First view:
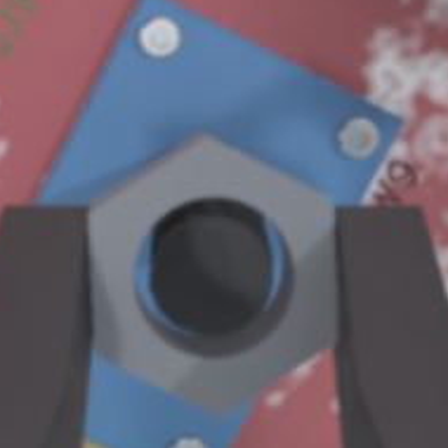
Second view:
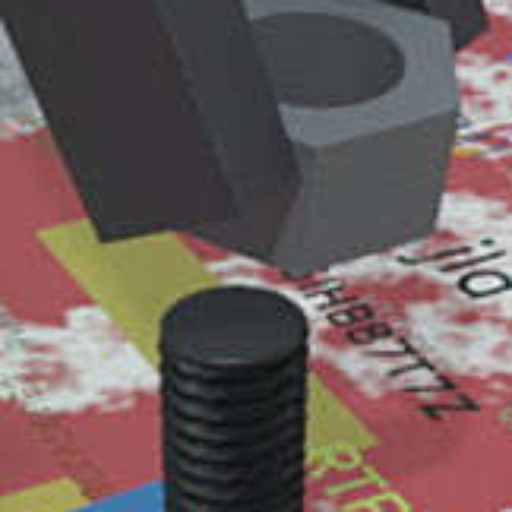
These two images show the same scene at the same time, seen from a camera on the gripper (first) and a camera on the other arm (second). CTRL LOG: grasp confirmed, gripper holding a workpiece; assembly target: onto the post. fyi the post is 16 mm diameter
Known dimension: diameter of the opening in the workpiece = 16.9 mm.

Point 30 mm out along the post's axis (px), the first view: (216, 354)
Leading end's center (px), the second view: (293, 188)
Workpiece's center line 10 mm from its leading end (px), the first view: (212, 273)

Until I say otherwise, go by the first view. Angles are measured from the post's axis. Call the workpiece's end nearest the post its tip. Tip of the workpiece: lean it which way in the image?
Right

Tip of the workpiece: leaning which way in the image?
Left

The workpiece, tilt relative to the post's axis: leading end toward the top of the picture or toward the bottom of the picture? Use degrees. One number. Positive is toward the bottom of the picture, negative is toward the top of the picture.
8

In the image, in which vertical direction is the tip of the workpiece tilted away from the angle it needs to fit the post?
Down
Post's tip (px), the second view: (233, 320)
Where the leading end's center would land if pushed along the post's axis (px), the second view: (290, 332)
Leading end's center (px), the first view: (207, 261)
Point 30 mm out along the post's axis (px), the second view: (232, 38)
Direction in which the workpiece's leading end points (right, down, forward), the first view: [-0.05, 0.01, 1.00]

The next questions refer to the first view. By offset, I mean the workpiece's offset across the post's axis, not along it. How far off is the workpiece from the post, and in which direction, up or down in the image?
6 mm up

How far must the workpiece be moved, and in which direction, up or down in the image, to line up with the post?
6 mm down
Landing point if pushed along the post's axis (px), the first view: (205, 227)
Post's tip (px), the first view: (211, 277)
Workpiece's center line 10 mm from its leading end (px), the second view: (306, 94)
